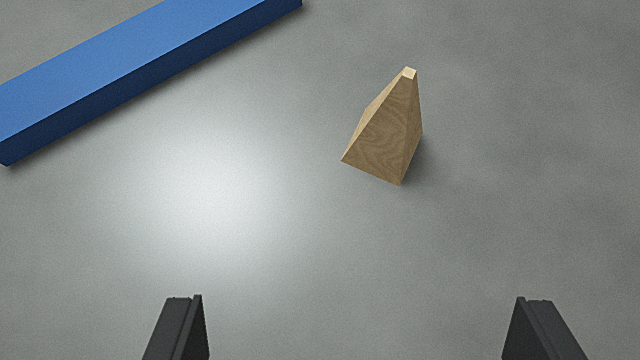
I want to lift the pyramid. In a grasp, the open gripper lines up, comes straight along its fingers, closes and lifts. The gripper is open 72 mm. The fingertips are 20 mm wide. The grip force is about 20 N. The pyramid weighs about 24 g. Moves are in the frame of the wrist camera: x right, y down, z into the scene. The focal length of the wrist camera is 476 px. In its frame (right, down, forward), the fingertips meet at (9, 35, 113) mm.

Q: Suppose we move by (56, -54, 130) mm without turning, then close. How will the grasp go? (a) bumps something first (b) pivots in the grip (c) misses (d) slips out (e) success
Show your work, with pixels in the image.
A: Open fingertips: (375, 142) and (516, 143)
Their height above the table: 27 mm
Way in: a finger hits the pyramid at (378, 131).
Answer: a
